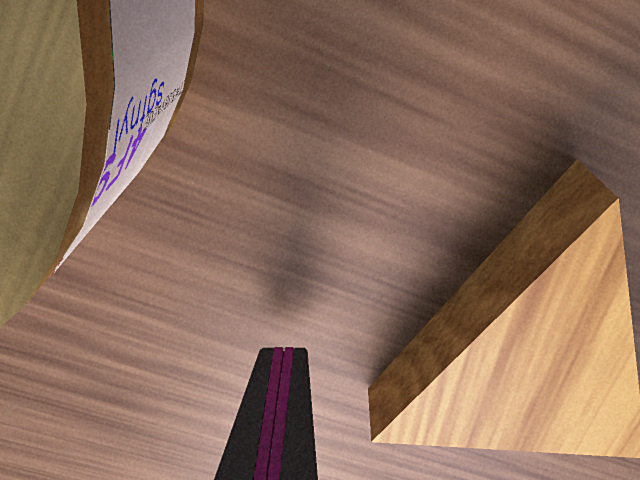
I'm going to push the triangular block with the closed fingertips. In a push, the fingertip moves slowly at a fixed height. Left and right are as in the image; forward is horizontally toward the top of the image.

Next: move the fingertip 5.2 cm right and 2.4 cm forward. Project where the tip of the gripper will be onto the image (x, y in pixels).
(607, 253)

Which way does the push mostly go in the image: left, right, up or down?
right

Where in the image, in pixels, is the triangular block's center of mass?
(524, 358)

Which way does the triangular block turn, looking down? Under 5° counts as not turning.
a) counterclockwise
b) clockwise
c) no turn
b

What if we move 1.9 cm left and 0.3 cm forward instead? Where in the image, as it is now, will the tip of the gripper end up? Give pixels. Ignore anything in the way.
(180, 340)
